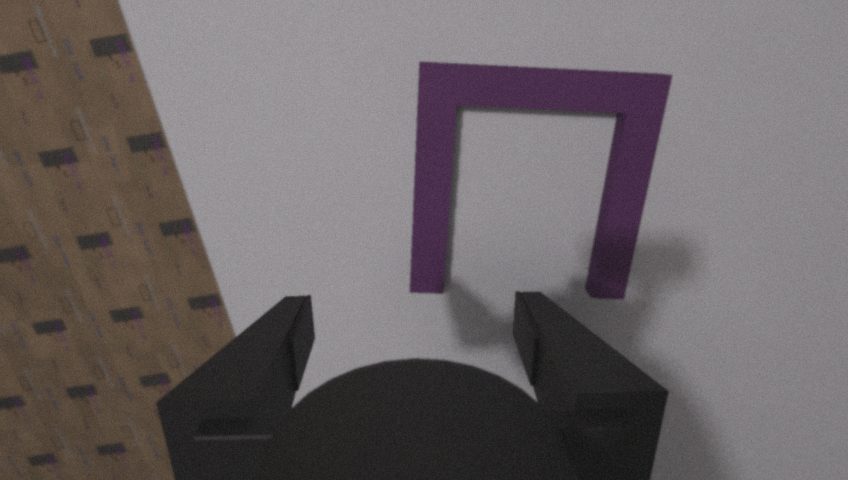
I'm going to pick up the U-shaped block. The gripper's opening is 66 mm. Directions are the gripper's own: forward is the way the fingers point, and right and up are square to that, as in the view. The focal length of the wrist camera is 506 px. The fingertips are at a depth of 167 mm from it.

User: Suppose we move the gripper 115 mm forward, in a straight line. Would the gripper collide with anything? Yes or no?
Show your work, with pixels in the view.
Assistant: Path of the gripper's tip: (413, 314) to (412, 207)
Height above the table: 161 mm to 45 mm
Nothing is in the way.
Answer: No
